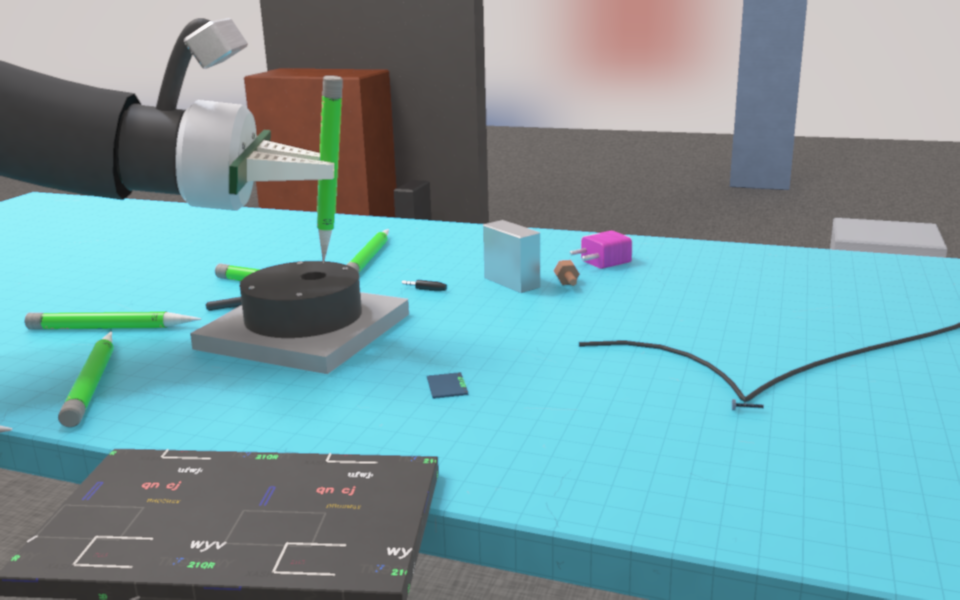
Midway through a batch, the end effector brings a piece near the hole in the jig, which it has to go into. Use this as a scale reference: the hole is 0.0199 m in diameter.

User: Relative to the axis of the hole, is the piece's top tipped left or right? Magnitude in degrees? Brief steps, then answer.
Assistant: Lower end at (323, 262)
50 mm back along its center line: (326, 200)
If it were straight, that would be at (317, 199)
The difference has a component of 9.0 px right
At about 1.36 px/mm, that's 9.0 / 1.36 = 6.6 mm
Its top leans asin(6.6 / 50) = 8° that way, so its lower end points left
Answer: 8° right

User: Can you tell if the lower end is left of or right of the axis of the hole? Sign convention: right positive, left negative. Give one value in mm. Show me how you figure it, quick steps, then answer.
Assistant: Lower end at (323, 262), hole at (313, 275)
Gap along the axis ≈ 10.0 mm
Pushed straight in, it lands at (324, 274)
Its miss has a component of 11.1 px right
Scale that way ≈ 1.32 px/mm
Offset = 11.1 / 1.32 = 8.4 mm
Answer: 8.4

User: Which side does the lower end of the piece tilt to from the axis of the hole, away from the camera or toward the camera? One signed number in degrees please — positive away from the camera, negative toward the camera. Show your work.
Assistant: If it were straight, the piece would be seen about 72° from end-on
It's seen about 70° from end-on
Its top leans 72 - 70 = 2° toward the camera, so its lower end points away from the camera
Answer: 2
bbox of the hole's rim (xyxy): [300, 271, 326, 279]
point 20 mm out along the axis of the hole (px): (311, 250)
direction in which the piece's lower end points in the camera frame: [-0.11, 0.92, 0.36]
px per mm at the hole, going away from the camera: 0.4
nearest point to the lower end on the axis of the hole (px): (312, 263)
